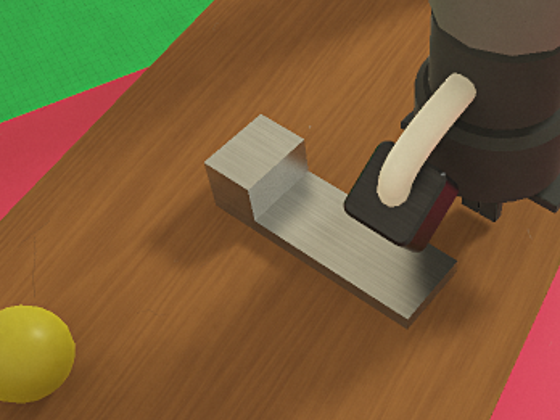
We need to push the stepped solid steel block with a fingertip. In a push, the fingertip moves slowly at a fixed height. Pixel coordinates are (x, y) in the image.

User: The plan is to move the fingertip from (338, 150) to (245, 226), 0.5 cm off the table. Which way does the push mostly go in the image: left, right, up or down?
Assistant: left

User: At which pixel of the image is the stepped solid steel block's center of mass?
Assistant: (304, 207)

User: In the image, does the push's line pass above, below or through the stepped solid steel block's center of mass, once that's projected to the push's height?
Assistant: Above it

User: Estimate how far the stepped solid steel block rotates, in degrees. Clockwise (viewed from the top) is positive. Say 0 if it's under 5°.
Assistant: -34
